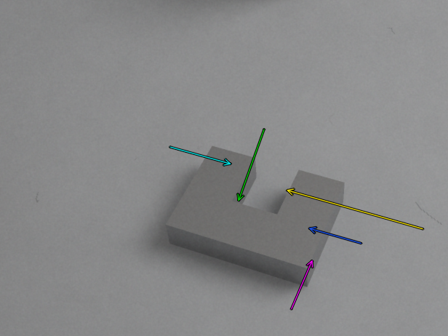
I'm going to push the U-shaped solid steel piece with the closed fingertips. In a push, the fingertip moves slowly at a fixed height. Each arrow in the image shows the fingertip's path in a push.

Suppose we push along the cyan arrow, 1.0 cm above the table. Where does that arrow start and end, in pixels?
From [170, 147] to [230, 163]

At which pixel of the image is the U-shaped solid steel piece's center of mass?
[255, 217]

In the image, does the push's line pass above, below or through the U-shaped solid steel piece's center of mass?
Above it

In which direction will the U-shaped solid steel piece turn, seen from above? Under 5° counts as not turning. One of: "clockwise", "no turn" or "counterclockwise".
clockwise
